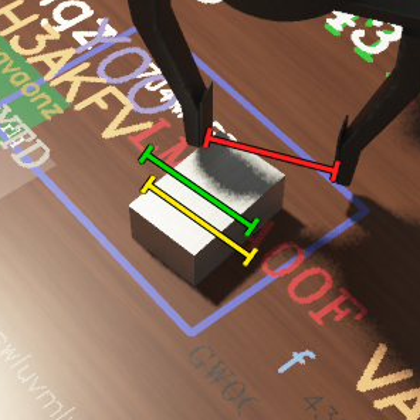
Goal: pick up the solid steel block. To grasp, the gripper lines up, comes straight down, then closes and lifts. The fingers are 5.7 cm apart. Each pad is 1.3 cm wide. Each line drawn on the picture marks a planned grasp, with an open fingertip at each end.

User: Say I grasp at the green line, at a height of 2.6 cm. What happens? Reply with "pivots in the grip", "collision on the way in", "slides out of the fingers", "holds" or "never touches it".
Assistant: never touches it
